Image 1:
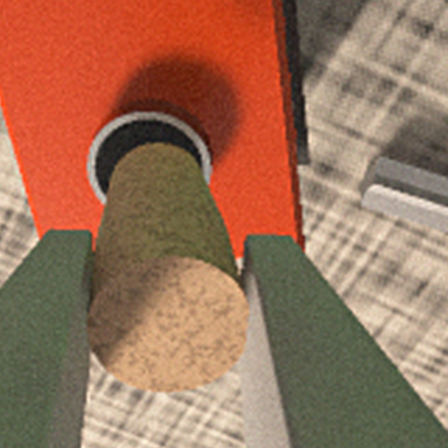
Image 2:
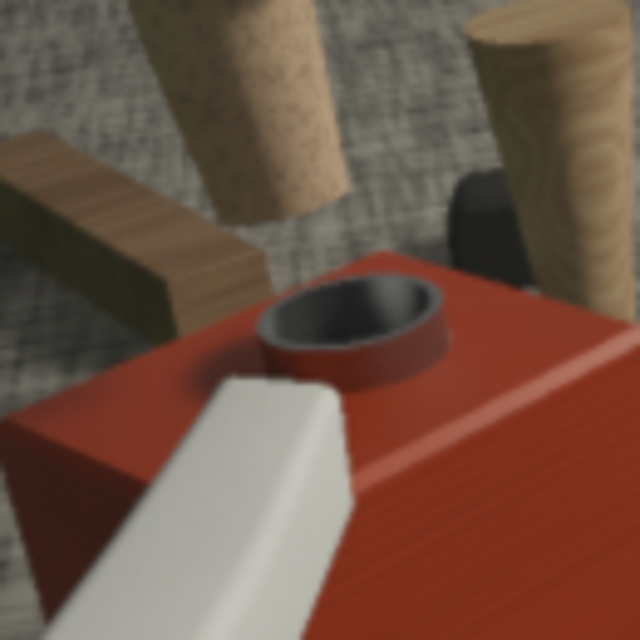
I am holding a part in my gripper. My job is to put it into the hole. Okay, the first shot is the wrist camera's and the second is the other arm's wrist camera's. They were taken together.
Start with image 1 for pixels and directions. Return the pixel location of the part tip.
(157, 187)
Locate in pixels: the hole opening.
(148, 170)
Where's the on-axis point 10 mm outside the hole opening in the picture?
(143, 196)
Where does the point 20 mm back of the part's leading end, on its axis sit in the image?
(162, 244)
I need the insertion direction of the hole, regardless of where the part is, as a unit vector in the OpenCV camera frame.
[0.13, -0.58, 0.81]
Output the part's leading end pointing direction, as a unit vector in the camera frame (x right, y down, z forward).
[0.01, -0.54, 0.84]
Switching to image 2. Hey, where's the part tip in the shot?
(283, 202)
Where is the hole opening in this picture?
(349, 310)
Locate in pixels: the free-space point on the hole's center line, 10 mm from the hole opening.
(334, 235)
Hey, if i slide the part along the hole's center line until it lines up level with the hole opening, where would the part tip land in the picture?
(307, 315)
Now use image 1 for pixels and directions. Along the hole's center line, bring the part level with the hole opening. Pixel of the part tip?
(164, 148)
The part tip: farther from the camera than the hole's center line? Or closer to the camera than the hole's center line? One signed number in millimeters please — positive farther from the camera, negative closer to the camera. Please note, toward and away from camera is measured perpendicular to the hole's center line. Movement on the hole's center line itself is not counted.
-5
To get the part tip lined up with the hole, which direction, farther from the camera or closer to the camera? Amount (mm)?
5 mm farther
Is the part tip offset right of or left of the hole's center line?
Right
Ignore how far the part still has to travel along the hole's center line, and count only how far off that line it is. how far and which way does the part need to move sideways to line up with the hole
2 mm left
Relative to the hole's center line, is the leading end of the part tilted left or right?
Left
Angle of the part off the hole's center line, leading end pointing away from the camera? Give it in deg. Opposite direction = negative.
4
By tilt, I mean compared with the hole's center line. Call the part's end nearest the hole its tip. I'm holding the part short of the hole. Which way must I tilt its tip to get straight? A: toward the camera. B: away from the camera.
A
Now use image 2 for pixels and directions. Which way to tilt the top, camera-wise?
Toward the camera.
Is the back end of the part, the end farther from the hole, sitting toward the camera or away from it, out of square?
Away from it
